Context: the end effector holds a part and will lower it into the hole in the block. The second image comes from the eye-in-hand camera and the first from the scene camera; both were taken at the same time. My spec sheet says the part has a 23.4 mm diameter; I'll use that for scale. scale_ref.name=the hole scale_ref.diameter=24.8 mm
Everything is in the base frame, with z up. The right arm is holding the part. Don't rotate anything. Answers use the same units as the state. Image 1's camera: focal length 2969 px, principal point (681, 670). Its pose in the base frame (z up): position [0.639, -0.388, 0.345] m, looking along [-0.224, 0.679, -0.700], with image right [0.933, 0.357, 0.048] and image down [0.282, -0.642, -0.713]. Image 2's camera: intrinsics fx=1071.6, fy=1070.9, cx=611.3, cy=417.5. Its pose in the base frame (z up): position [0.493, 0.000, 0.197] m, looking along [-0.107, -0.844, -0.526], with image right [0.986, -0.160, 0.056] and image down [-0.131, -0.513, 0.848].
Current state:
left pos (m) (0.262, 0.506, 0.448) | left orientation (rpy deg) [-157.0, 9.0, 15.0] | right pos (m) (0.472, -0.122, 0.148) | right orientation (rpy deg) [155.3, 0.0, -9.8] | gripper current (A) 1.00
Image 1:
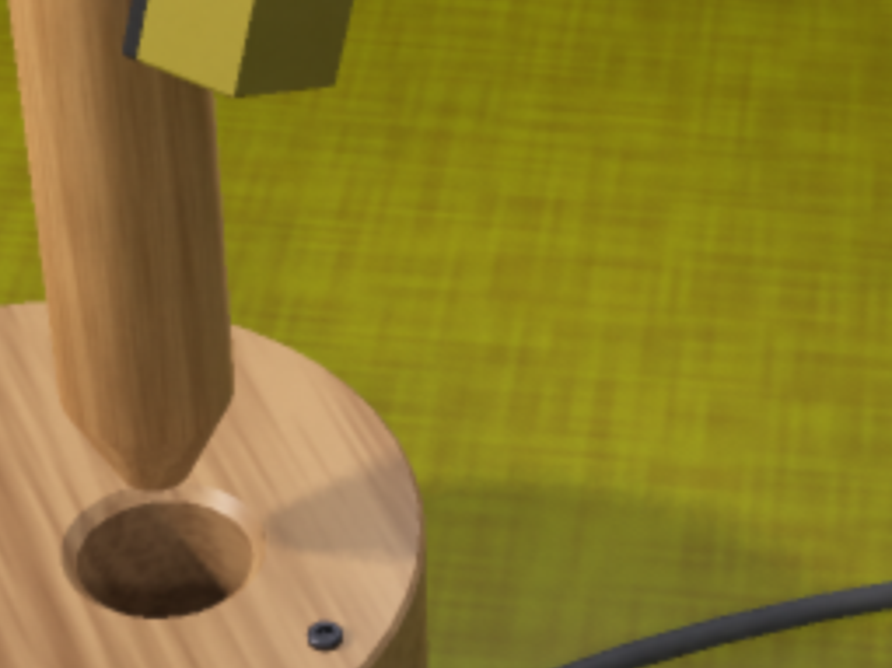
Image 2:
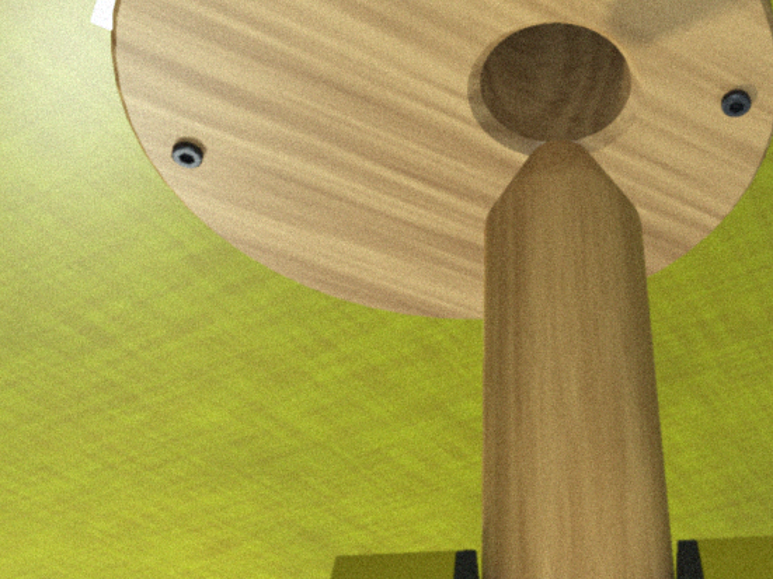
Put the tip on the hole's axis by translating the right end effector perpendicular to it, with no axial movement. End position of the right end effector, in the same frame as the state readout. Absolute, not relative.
(0.472, -0.122, 0.148)
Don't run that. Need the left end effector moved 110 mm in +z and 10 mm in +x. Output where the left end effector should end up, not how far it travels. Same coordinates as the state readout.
(0.272, 0.506, 0.558)
